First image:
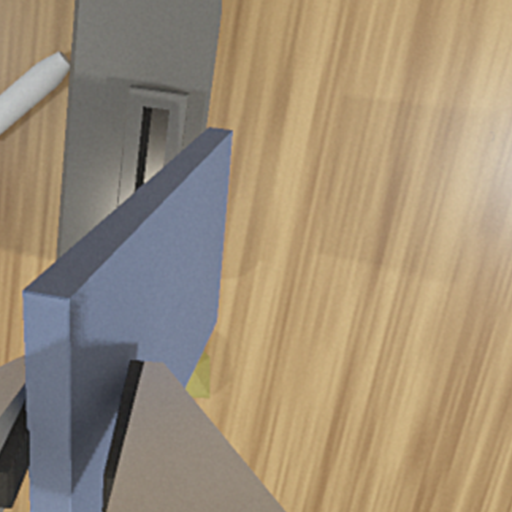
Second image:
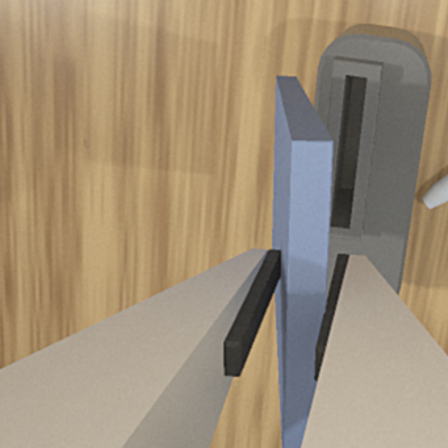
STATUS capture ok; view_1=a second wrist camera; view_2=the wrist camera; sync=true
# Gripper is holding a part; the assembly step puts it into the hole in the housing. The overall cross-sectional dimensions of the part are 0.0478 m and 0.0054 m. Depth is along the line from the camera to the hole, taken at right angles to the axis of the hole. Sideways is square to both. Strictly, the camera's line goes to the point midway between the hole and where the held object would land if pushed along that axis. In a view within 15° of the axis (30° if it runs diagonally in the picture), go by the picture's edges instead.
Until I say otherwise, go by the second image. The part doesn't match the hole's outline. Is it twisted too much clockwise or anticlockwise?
anticlockwise
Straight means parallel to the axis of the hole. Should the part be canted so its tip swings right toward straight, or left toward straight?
Right
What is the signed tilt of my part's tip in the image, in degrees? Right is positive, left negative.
-11°
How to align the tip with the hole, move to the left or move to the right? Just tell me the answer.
right
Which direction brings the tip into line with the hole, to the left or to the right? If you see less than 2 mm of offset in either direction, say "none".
right
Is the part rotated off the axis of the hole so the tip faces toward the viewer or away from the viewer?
away
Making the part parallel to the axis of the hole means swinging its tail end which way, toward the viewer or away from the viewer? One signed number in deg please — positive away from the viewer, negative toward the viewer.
10
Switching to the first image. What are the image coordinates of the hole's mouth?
(145, 206)
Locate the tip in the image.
(213, 229)
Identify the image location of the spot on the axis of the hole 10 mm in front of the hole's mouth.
(141, 217)
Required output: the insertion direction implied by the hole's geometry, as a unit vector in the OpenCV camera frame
[-0.03, -0.28, 0.96]
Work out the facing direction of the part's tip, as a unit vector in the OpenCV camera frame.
[0.21, -0.34, 0.92]
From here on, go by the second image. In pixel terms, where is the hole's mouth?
(347, 155)
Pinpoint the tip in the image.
(283, 160)
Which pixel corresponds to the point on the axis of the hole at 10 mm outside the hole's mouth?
(344, 165)
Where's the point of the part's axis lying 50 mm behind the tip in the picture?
(293, 222)
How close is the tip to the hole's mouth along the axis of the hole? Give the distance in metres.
0.0122 m
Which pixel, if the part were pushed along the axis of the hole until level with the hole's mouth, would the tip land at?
(291, 148)
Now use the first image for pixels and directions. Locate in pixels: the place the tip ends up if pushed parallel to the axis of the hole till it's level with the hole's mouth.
(213, 214)
